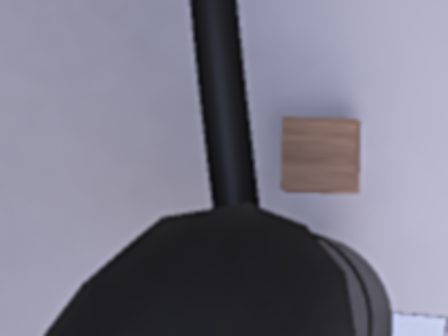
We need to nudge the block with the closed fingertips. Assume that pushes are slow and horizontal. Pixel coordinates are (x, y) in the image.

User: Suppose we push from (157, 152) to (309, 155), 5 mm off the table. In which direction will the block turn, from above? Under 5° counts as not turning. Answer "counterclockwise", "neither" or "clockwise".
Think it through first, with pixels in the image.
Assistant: In the image, it goes mostly right.
The center of mass is at (321, 155).
The push's line passes through the center of mass.
Pushing right, through the center of mass, slides it with almost no turn.
Answer: neither
